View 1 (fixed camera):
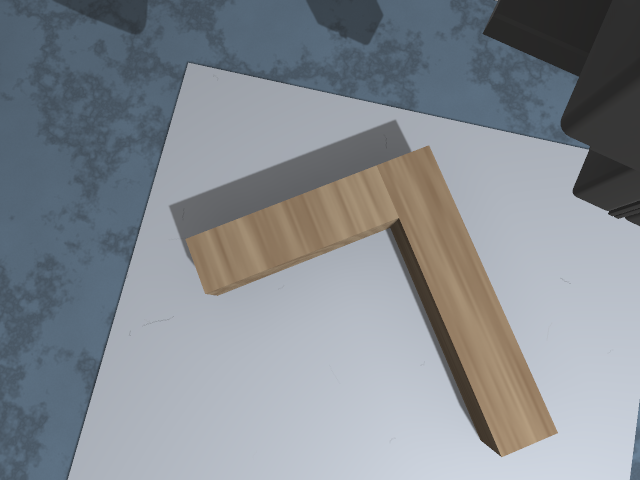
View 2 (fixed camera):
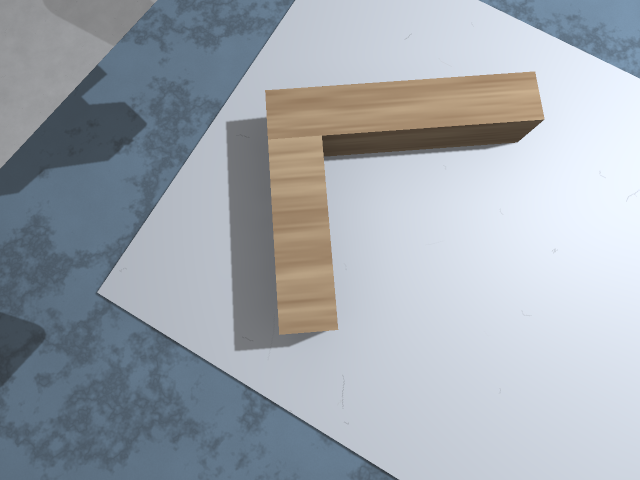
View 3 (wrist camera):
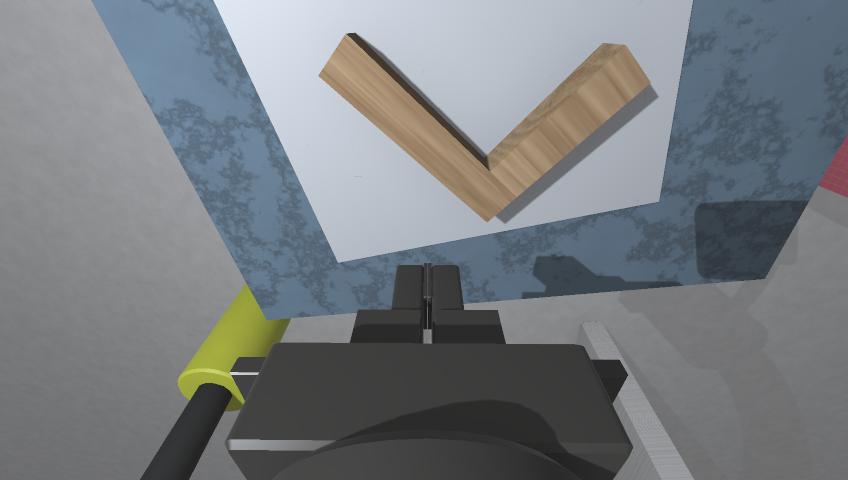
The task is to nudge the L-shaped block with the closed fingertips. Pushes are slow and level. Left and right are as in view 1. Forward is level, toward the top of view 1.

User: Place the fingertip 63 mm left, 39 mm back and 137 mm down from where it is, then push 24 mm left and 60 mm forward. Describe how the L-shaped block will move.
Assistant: It slides, and turns clockwise by about 15° (seen from above).
